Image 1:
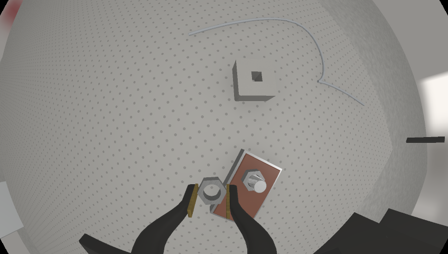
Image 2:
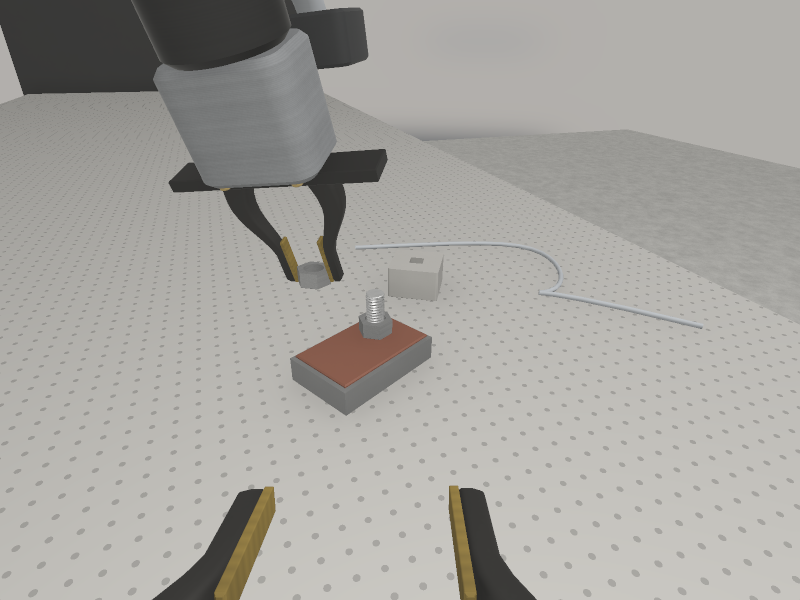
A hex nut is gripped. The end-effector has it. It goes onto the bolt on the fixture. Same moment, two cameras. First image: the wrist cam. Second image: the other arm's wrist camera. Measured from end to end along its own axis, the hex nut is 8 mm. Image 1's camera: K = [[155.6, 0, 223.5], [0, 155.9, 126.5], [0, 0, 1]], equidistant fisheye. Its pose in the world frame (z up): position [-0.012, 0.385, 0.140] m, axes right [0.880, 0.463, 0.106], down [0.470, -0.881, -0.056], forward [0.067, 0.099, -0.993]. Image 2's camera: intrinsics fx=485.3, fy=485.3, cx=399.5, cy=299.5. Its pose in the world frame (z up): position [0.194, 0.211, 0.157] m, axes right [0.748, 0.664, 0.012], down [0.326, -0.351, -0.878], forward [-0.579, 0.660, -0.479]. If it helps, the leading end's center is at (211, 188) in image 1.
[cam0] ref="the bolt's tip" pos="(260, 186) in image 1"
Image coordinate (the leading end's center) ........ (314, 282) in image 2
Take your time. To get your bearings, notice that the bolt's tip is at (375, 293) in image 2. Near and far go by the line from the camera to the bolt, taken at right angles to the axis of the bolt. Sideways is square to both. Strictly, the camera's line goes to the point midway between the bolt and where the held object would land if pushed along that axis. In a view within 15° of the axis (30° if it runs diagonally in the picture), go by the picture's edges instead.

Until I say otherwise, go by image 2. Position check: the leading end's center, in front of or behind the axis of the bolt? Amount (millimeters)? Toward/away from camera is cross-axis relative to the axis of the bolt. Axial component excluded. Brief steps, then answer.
Image 2: leading end at (314, 282), bolt at (375, 293)
Image 1: leading end at (211, 188), bolt at (260, 186)
Let g be the gap along the axis, d the offset away from image 2's camera, and s the offset to the right in image 2
s ≈ -31.4 mm
In image 2 it looks 6.0 mm out along the axis: 0.88 g + 0.47 d + 0.03 s = 6.0
In image 1 it looks -21.7 mm out along the axis: 0.45 g - 0.81 d + 0.37 s = -21.7
Solving: g = 1.0 mm, d = 13.0 mm
Answer: 13.0 mm behind

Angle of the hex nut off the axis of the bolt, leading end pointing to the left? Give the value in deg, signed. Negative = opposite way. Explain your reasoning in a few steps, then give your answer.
Leading end at (314, 282)
10 mm back along its center line: (313, 265)
If it were straight, that would be at (313, 265)
The difference has a component of 0.2 px to the right
At about 1.93 px/mm, that's 0.2 / 1.93 = 0.1 mm
Its rear end leans asin(0.1 / 10) = 1° that way, so its leading end points to the left
Answer: 1
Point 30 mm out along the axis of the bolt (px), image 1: (278, 203)
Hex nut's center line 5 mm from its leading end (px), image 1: (211, 190)
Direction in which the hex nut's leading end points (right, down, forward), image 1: [-0.11, 0.08, 0.99]
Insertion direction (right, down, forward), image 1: [-0.11, 0.06, 0.99]
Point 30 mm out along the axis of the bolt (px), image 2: (374, 238)
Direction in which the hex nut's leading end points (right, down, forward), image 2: [-0.02, 0.89, 0.46]
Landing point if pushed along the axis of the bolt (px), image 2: (314, 284)
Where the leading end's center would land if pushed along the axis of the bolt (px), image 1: (211, 187)
